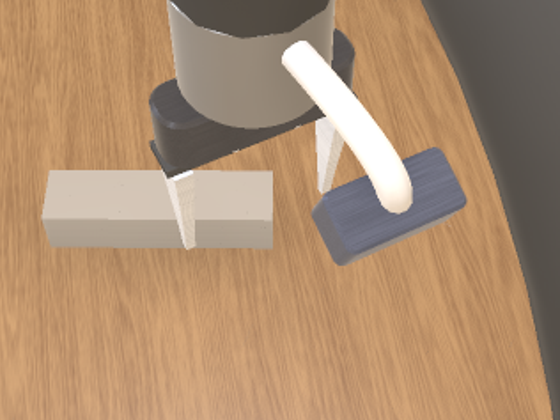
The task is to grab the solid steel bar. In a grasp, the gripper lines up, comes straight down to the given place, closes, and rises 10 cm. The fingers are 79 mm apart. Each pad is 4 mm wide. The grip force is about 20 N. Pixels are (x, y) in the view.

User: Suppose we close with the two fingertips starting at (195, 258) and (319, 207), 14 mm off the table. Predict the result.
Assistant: It slips out as the fingers close.
